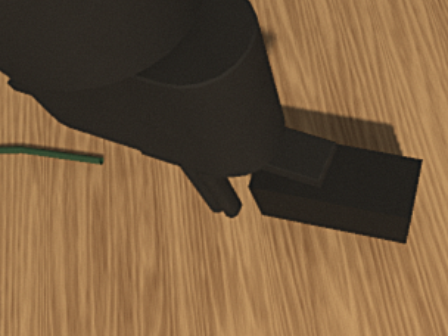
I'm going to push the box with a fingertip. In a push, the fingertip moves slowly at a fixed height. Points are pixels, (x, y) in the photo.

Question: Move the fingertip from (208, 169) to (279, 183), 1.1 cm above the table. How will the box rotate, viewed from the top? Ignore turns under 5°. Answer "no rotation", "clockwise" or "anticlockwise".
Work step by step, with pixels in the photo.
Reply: In the photo, it goes mostly right.
The center of mass is at (338, 188). Projected to the push's height, it's at (338, 196).
The push's line passes through the center of mass.
Pushing right, through the center of mass, slides it with almost no turn.
Answer: no rotation
